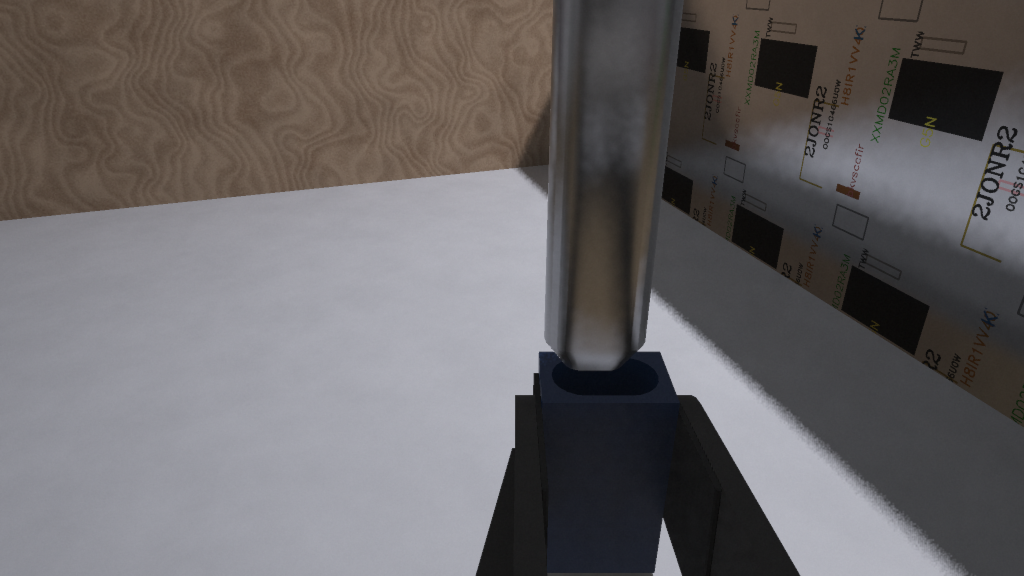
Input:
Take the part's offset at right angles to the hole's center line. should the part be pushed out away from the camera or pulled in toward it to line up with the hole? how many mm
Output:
pushed out away from the camera, 5.9 mm
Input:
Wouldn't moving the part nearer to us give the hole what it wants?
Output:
No
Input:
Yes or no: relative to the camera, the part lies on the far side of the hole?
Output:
No
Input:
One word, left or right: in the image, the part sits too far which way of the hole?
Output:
left
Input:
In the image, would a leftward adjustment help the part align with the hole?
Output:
No
